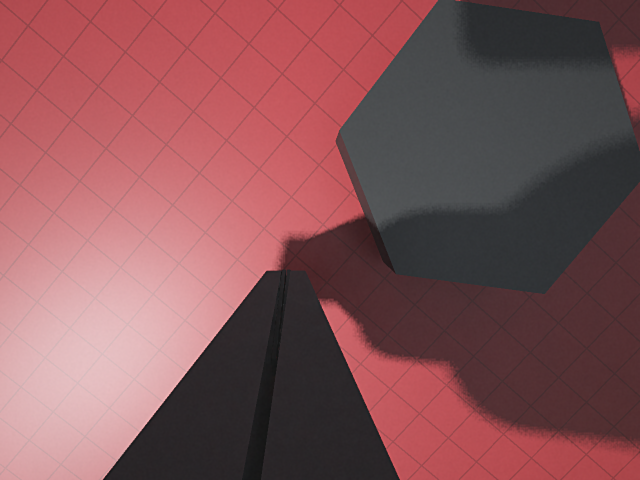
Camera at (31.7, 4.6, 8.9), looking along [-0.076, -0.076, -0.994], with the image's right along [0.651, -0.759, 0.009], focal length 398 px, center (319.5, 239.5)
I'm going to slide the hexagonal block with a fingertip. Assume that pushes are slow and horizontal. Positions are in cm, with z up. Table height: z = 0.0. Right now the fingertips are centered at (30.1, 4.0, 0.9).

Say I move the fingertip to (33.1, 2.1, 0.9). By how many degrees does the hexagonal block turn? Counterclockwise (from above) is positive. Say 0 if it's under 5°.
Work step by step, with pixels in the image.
The push goes from (286, 277) to (451, 224).
In the image, it goes mostly right.
The center of mass is at (478, 156).
The push's line passes below the center of mass.
Pushing right, below the center of mass, turns it counterclockwise.
Answer: 19

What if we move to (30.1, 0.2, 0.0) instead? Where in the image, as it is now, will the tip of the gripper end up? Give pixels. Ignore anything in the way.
(413, 373)
